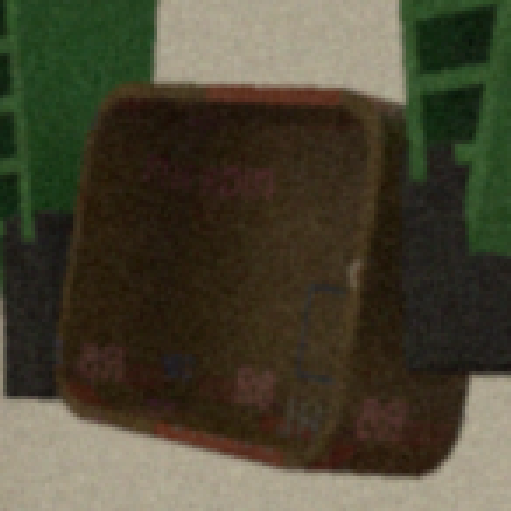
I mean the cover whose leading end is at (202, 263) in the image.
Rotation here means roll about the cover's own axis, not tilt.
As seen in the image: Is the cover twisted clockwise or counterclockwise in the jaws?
clockwise
